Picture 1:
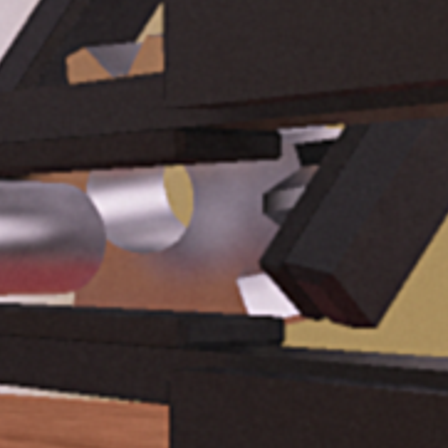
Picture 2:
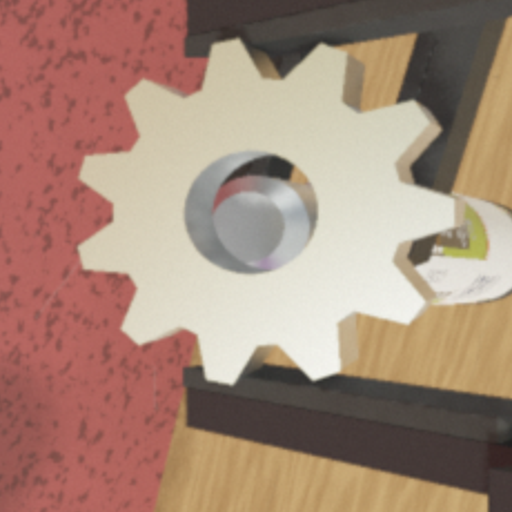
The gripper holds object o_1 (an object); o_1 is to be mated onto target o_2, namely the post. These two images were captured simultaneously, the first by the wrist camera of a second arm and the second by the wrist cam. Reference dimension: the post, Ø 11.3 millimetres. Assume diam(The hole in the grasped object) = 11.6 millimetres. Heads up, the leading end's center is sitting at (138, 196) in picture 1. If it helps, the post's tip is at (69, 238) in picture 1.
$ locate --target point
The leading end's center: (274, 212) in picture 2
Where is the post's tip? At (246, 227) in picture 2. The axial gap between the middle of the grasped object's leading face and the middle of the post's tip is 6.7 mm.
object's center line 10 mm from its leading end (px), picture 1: (204, 186)
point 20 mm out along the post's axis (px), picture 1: (208, 238)
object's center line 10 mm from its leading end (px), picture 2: (253, 212)
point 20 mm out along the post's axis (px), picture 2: (177, 220)
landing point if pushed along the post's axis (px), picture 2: (294, 215)
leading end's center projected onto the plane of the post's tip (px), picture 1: (89, 196)
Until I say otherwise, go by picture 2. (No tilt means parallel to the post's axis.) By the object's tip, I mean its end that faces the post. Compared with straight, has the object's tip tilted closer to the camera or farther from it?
Farther from the camera.
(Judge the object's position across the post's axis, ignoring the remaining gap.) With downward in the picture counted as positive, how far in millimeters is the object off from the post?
-2 mm
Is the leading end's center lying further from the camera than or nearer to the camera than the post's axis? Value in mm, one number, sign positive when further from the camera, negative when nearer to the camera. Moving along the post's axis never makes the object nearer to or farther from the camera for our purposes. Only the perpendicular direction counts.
-4
